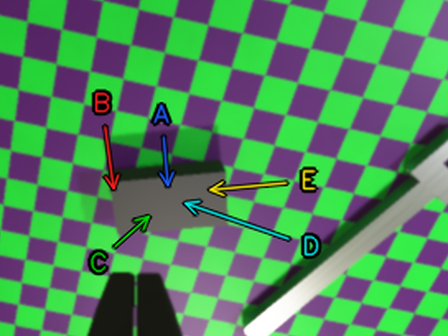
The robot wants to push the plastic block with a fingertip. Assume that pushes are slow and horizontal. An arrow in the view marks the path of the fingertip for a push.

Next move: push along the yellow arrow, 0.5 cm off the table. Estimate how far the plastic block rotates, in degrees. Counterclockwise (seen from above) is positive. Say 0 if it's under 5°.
0
